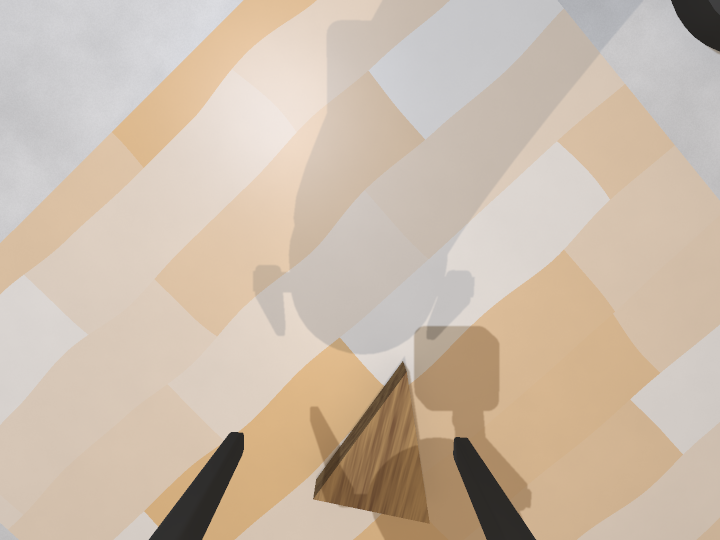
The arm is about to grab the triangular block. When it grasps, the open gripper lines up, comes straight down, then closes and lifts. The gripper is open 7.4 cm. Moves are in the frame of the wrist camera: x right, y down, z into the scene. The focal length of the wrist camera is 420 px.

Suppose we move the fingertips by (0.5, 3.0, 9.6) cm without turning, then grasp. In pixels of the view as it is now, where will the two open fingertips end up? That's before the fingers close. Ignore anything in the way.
(298, 426) and (426, 429)

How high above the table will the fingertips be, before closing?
0.5 cm

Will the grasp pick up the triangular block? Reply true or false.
true

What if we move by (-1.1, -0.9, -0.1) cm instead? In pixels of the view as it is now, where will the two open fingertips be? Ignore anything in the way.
(211, 416) and (423, 421)

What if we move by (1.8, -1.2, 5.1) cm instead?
(312, 373) and (467, 377)

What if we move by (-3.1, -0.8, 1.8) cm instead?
(178, 404) and (366, 408)

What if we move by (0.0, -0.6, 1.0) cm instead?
(251, 414) and (447, 418)
